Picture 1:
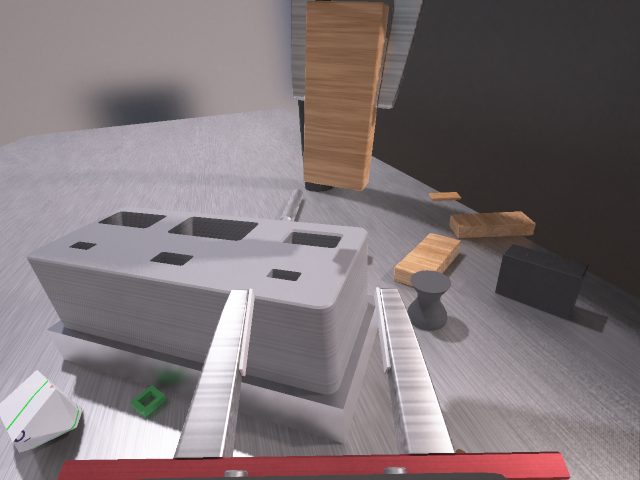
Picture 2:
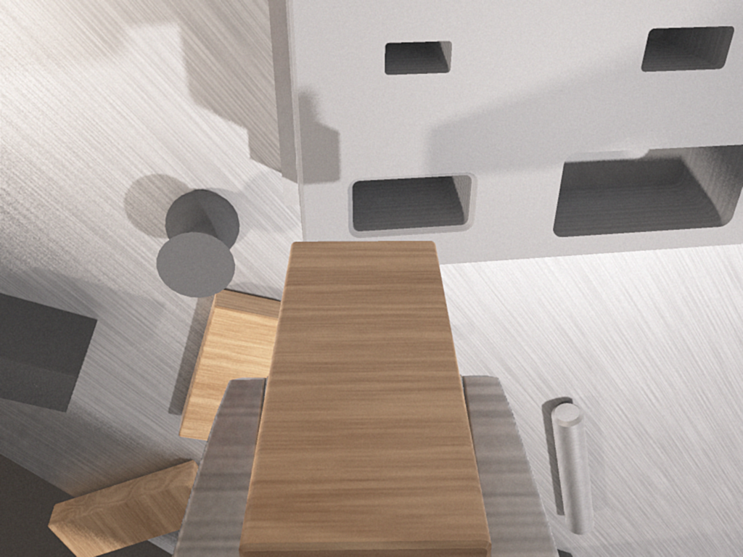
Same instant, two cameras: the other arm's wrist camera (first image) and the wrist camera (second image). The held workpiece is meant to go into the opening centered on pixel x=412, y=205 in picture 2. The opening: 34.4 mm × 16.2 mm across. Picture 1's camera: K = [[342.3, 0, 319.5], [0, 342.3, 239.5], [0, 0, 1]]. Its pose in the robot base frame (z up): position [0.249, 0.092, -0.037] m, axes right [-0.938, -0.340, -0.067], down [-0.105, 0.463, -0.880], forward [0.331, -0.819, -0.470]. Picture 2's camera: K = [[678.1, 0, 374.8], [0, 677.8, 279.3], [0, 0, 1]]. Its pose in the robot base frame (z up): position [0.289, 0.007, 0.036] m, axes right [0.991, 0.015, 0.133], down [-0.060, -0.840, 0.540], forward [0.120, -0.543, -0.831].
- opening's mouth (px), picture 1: [311, 238]
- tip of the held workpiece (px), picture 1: [335, 182]
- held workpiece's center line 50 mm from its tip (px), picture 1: [342, 80]
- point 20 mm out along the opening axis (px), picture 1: [309, 208]
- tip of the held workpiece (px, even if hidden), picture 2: [363, 267]
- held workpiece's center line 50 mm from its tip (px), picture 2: [364, 421]
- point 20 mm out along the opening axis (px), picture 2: [426, 239]
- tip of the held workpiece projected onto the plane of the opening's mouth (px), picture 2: [347, 194]
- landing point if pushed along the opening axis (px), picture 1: [338, 244]

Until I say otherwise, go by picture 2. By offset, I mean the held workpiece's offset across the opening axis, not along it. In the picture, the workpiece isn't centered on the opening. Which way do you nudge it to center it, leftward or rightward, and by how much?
Rightward, 16.8 mm

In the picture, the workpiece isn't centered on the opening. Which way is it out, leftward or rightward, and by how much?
Leftward, 16.8 mm

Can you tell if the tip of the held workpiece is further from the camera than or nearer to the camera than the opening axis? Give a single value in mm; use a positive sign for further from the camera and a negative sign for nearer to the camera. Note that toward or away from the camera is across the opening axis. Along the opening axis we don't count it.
-9.6

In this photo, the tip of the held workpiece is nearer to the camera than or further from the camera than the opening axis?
nearer

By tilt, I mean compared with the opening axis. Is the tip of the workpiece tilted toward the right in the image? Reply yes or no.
yes

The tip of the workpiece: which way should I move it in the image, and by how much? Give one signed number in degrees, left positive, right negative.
6°

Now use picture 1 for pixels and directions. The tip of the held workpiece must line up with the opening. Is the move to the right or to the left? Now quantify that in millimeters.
left, 16.0 mm

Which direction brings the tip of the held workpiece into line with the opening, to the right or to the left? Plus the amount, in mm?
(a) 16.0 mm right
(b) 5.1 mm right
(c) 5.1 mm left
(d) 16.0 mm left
d
